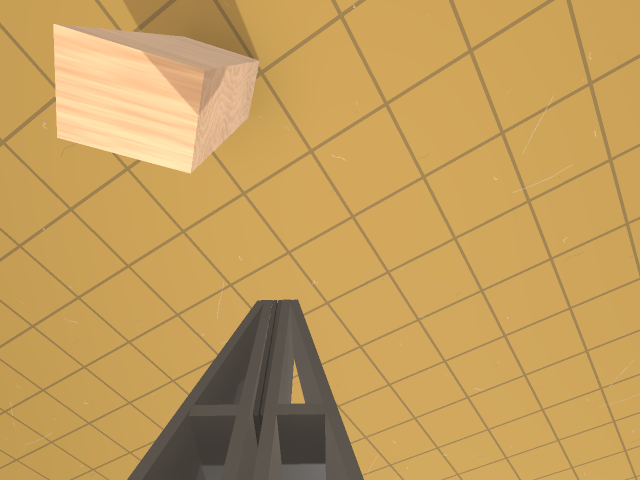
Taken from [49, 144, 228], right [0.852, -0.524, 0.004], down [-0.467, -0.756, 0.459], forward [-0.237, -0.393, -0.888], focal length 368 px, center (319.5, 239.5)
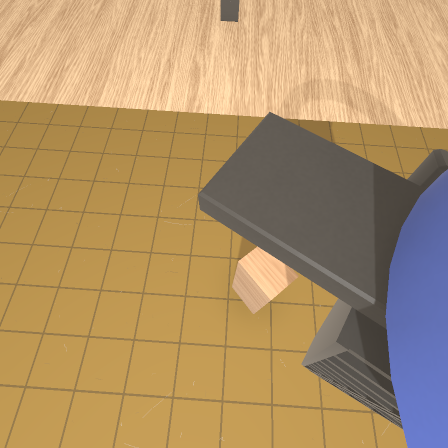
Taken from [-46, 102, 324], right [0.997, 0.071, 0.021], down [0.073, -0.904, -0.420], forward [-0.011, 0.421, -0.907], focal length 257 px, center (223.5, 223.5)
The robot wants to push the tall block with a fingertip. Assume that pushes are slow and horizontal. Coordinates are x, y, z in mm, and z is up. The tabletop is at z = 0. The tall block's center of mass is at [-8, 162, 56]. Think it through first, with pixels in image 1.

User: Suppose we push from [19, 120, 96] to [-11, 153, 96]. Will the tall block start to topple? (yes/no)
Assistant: Center of mass: [186, 88]
Path: [285, 161] to [160, 126]
The push is 96 mm up, and the edge of the base is 22 mm past the center of mass.
Tipping takes table friction over about 0.2, and most tables have more.
Answer: yes
